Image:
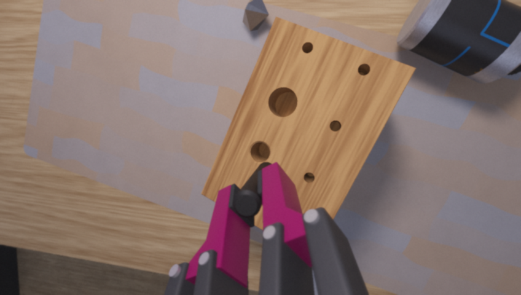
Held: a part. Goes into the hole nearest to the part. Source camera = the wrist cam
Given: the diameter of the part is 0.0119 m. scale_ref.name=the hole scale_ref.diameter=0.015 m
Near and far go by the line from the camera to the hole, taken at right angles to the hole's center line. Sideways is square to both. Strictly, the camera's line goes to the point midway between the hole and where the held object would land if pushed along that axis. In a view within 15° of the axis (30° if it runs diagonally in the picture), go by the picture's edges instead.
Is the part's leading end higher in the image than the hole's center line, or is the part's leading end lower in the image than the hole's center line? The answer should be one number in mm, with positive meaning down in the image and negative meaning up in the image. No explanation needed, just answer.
13.4
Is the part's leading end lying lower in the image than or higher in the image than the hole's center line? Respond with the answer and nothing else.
Lower
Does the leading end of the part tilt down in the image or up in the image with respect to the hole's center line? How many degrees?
Up, 6 degrees
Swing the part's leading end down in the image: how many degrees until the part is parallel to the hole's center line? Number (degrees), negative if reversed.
6
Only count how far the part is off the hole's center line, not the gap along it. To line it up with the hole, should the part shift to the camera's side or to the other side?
the other side
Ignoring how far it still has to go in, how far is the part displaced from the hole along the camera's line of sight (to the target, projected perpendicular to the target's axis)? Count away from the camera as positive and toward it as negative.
-2.9 mm
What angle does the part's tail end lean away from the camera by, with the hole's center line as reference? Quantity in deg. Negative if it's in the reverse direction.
-5
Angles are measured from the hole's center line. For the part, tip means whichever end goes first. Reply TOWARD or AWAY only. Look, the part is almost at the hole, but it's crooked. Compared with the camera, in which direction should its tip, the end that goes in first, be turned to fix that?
TOWARD
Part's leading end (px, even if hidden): (266, 170)
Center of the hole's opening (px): (259, 152)
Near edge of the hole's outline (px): (268, 148)
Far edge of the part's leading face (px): (260, 172)
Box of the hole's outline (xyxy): [250, 142, 269, 162]
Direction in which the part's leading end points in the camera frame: [0.15, -0.12, 0.98]
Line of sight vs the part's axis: 14 degrees
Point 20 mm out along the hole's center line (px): (251, 155)
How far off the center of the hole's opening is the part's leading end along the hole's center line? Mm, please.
Can't tell exactly at this size: about 0 to 16 mm. A closer look would help.
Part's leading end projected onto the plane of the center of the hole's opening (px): (270, 167)
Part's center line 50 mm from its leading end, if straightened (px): (241, 186)
